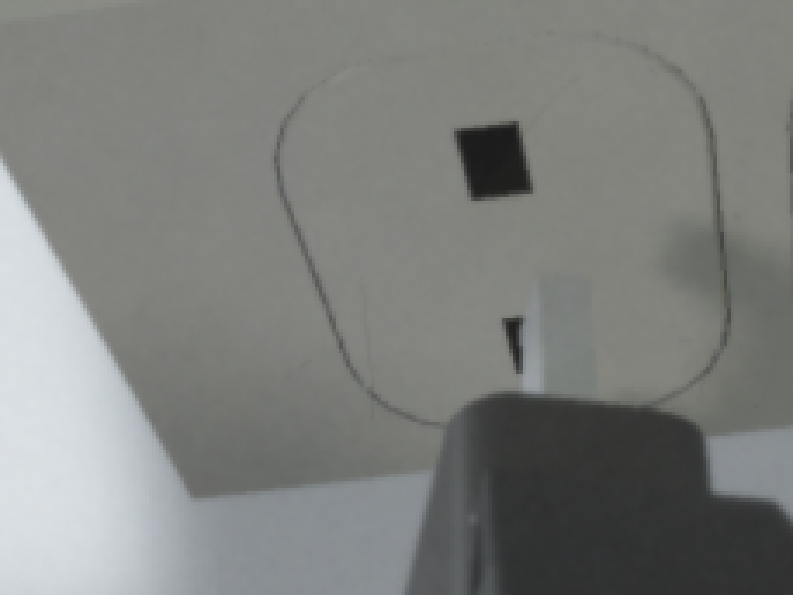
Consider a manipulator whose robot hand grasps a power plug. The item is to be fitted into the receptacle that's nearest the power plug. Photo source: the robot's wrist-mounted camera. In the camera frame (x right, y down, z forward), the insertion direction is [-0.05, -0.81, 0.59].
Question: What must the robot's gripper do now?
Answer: Twist the power plug 21° anticlockwise, as seen from its tail end. Then push it straight in.
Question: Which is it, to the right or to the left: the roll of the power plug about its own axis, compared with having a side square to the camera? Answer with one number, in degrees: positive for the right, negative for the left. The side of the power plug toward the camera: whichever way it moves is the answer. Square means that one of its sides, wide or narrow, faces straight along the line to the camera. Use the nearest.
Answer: 13
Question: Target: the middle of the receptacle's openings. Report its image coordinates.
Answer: (517, 258)
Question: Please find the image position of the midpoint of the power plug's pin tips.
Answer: (526, 392)
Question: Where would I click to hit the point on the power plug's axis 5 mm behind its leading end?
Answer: (527, 439)
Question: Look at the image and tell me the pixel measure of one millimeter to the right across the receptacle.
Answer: 11.4
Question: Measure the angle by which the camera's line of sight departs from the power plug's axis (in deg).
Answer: 49
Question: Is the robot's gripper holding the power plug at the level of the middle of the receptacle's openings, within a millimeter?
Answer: no
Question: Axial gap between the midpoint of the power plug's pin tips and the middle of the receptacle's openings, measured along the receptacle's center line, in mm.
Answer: 15 mm
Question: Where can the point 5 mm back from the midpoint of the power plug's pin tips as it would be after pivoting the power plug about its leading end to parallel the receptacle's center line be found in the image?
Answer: (527, 439)
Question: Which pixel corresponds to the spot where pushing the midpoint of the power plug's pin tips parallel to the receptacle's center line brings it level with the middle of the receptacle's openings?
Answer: (522, 261)
